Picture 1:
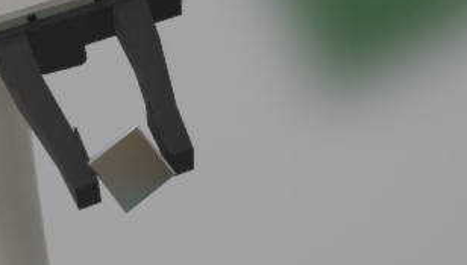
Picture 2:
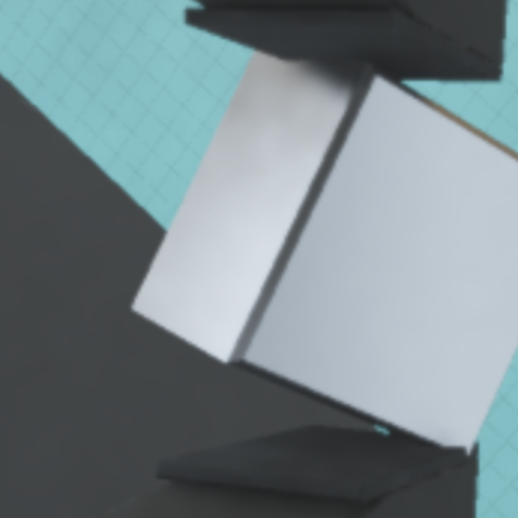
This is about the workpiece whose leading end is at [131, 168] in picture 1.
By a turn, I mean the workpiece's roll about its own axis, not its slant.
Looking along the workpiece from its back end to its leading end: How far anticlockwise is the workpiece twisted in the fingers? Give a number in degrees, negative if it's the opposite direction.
-20

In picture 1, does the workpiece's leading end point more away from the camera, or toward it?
Toward
